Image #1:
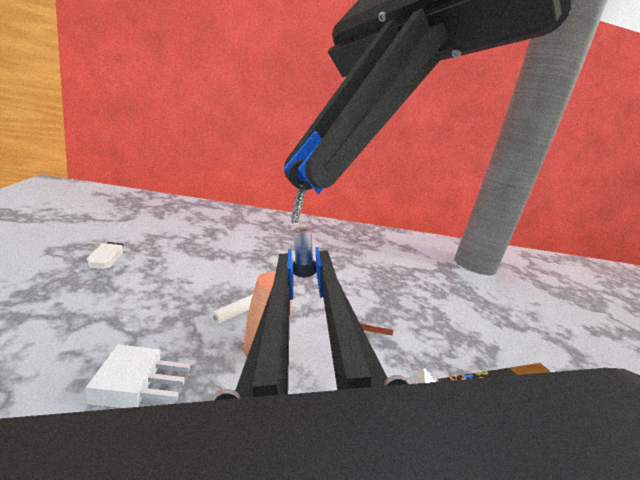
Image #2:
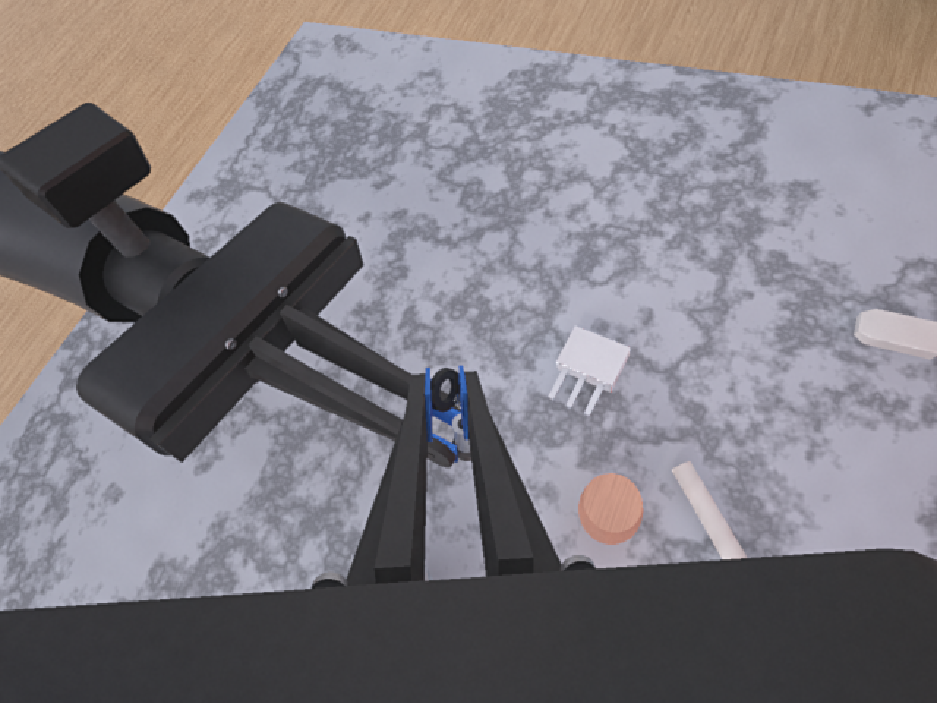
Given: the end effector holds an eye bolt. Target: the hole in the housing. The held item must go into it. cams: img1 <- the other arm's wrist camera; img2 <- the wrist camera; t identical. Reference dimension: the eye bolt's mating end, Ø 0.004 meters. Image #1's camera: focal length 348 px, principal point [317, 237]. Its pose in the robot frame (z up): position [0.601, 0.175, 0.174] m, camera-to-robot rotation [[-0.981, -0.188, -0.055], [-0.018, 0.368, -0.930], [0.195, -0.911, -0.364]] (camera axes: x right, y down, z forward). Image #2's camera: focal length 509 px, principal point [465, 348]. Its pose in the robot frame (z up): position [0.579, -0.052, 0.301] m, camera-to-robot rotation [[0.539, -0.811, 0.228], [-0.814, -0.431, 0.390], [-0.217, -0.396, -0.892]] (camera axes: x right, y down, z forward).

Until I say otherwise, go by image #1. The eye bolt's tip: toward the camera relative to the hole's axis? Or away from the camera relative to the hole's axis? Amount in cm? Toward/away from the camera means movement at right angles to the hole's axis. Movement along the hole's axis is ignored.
Away, 0.62 cm
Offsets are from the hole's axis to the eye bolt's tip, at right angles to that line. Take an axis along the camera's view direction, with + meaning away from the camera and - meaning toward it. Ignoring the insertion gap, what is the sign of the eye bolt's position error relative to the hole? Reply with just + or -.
+
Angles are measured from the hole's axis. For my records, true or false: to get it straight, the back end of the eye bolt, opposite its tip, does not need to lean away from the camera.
False
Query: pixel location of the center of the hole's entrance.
[302, 230]
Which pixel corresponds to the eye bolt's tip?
[294, 221]
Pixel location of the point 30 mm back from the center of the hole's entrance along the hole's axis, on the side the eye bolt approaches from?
[298, 169]
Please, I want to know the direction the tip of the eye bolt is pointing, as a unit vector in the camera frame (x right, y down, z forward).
[-0.23, 0.75, 0.63]
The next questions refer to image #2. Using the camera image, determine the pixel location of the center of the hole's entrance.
[463, 423]
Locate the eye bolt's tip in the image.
[482, 419]
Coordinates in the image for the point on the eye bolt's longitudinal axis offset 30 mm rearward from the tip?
[442, 387]
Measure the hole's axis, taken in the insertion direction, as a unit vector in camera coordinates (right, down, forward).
[0.06, 0.57, 0.82]
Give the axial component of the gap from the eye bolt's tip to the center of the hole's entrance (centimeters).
0.26 cm
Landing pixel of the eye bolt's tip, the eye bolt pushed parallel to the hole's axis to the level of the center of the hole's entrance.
[482, 422]
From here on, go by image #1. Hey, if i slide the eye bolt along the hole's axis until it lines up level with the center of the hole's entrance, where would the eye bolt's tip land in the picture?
[294, 226]
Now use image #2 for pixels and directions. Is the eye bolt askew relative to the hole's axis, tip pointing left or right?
Right
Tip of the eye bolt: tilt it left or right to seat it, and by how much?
Left by 25°
